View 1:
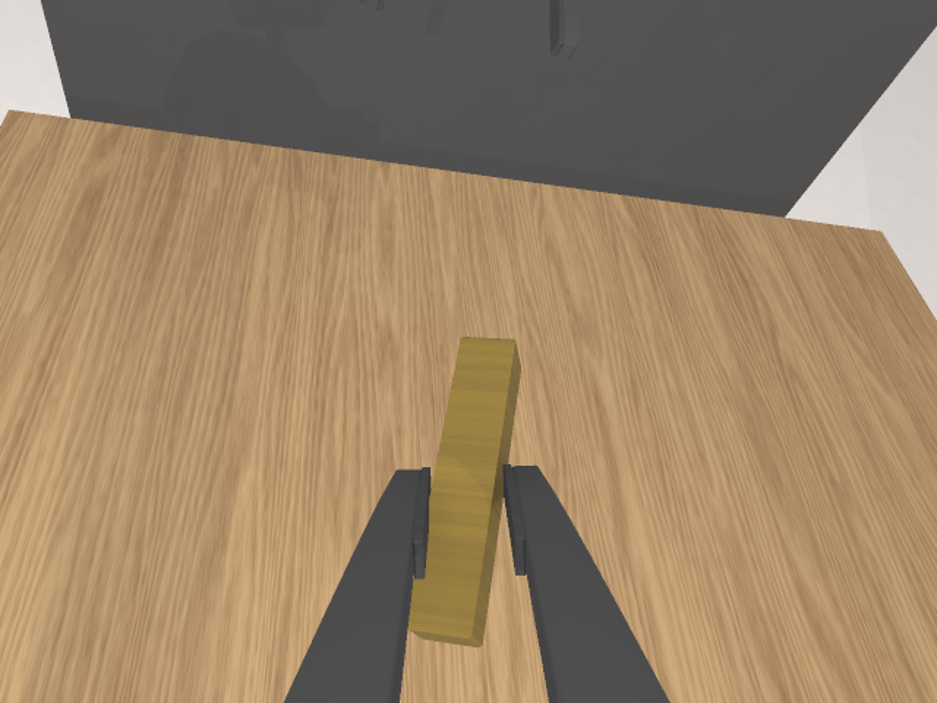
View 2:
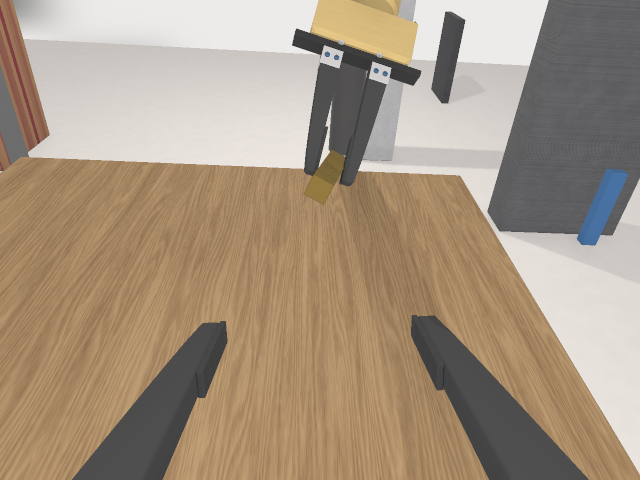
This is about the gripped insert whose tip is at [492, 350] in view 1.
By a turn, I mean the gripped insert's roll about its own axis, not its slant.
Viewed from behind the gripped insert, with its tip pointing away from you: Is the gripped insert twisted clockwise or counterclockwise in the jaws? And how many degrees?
Counterclockwise, 9°

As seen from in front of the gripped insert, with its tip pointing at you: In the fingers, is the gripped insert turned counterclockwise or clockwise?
Clockwise

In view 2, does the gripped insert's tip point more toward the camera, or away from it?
Toward

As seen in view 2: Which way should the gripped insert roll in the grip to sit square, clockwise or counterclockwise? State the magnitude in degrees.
Counterclockwise, 9°

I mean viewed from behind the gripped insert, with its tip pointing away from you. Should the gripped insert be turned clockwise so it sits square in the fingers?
Yes
